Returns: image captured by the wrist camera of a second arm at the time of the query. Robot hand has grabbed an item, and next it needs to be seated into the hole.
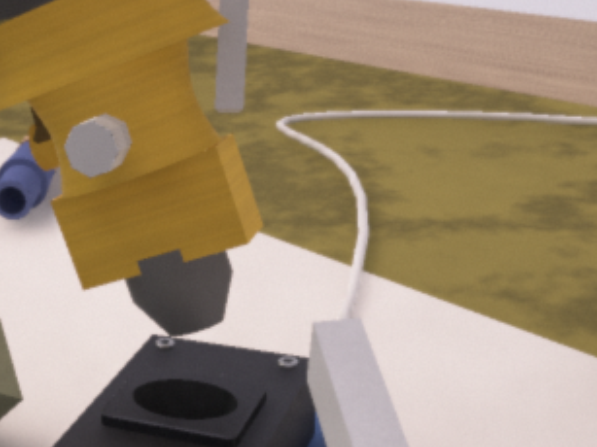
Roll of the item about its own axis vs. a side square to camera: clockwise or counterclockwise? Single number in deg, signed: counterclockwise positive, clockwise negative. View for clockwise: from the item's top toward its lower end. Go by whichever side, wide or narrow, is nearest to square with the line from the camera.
-20
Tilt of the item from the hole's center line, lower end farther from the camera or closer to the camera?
closer
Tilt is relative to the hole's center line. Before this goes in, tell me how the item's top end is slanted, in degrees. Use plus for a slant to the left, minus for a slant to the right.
+18°
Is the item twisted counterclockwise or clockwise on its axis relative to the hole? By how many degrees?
counterclockwise, 7°
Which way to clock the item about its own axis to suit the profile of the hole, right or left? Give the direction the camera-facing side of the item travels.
left
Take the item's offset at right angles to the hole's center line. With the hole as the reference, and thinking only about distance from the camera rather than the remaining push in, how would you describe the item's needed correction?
Closer to the camera
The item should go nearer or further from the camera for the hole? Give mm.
Nearer, 9 mm.
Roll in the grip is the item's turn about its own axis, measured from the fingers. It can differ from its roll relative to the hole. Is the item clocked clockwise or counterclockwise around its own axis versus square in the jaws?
clockwise
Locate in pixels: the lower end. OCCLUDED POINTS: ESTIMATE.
[196, 326]
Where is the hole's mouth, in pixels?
[184, 398]
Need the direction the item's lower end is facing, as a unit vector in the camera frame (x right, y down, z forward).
[0.35, 0.91, 0.22]
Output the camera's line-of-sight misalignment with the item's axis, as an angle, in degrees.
76°
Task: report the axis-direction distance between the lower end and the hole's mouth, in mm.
13 mm
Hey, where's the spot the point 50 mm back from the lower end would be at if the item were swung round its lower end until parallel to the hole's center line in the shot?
[193, 99]
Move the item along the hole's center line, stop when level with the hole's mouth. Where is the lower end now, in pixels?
[197, 378]
